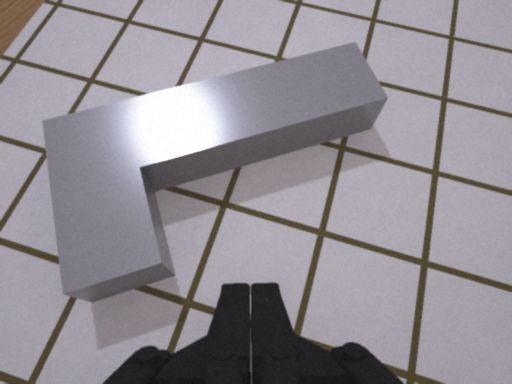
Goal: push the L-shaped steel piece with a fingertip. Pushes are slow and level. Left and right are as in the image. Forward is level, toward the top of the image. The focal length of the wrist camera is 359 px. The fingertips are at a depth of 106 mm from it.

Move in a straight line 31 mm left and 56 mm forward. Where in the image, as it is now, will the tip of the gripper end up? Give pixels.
(164, 138)

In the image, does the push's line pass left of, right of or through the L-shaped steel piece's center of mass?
Left of it

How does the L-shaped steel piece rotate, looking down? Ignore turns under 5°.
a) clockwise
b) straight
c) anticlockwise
a
